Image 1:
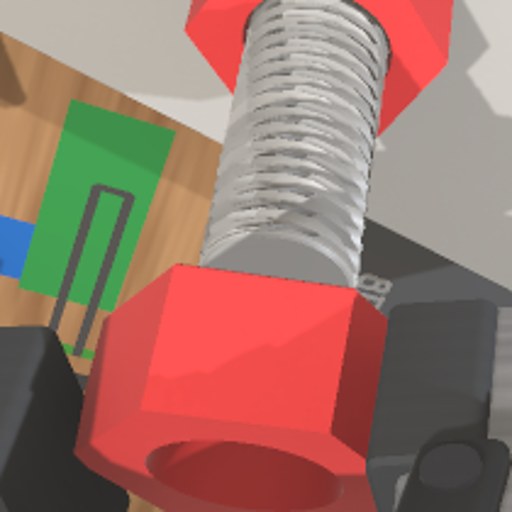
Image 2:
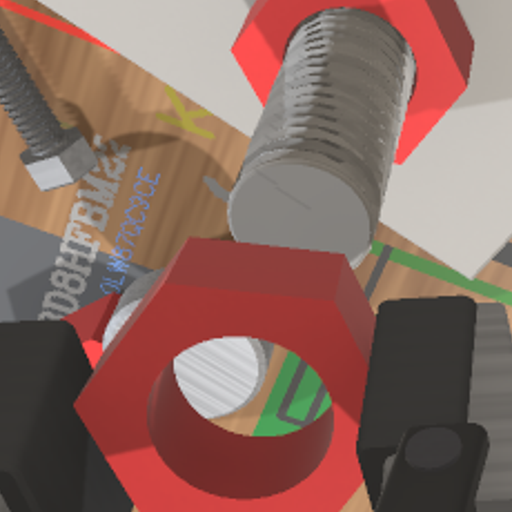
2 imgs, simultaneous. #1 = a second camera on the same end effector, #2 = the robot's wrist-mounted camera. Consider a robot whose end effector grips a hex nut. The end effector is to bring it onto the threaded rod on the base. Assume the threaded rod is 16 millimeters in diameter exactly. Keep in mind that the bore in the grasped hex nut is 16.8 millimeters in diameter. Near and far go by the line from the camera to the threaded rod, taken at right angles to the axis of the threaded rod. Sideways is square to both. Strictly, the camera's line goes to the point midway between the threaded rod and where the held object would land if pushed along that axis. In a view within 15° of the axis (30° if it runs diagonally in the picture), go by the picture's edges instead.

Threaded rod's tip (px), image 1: (276, 287)
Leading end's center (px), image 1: (273, 339)
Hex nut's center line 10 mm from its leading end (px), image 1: (253, 439)
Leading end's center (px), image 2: (259, 362)
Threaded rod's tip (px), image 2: (300, 224)
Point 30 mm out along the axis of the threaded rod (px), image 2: (244, 400)
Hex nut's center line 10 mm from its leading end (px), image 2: (246, 403)
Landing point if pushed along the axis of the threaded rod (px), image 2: (283, 286)
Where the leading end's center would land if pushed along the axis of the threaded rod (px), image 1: (292, 230)
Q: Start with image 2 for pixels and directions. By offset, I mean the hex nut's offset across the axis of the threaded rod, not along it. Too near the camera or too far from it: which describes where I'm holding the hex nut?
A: Too far from it.
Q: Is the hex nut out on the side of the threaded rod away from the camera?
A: Yes
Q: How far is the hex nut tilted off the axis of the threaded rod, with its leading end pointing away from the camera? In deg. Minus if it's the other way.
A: 15
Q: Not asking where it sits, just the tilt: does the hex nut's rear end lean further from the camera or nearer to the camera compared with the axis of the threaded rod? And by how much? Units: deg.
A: 15 degrees nearer
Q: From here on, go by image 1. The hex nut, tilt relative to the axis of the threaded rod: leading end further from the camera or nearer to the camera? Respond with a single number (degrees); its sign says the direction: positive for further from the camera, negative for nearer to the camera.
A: -15
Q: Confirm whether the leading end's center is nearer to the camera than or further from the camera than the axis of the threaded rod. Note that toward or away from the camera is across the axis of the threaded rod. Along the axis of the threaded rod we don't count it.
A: Nearer
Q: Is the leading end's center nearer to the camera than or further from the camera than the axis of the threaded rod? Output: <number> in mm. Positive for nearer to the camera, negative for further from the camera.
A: 8.5
